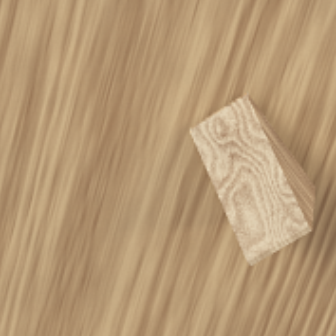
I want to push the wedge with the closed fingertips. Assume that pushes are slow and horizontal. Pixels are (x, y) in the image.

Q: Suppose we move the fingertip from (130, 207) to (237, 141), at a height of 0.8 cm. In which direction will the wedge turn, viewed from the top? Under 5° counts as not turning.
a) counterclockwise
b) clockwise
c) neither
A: b
